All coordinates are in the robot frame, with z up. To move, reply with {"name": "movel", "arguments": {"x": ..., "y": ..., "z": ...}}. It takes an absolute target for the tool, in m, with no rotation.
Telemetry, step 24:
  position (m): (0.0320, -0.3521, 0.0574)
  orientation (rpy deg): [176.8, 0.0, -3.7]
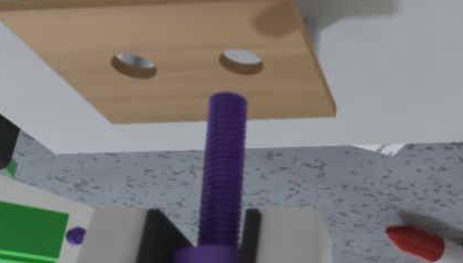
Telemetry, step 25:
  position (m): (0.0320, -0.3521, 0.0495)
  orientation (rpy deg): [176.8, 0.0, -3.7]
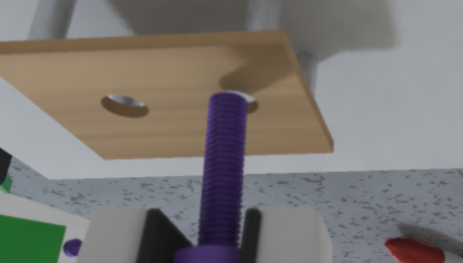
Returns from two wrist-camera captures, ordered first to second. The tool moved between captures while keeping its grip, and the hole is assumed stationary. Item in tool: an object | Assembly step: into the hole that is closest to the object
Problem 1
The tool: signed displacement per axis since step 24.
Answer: (0.0000, 0.0000, -0.0079)
